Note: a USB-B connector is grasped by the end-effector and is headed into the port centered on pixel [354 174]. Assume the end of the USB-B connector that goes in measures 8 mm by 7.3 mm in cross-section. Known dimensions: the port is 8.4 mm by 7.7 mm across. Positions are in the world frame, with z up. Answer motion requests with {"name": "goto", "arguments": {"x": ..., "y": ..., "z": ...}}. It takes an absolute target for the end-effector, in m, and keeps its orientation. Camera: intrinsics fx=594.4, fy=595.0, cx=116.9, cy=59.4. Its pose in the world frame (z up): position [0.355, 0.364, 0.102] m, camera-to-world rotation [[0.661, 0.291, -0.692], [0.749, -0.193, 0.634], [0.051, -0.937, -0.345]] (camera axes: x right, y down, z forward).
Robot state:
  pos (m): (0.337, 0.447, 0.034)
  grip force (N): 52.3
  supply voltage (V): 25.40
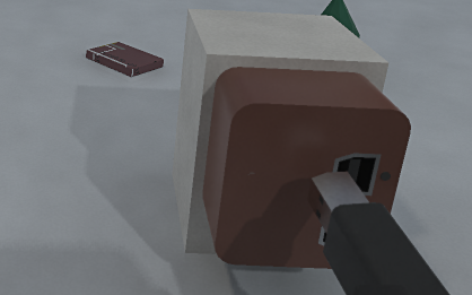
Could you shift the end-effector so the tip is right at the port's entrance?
{"name": "goto", "arguments": {"x": 0.338, "y": 0.456, "z": 0.034}}
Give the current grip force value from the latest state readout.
52.3 N
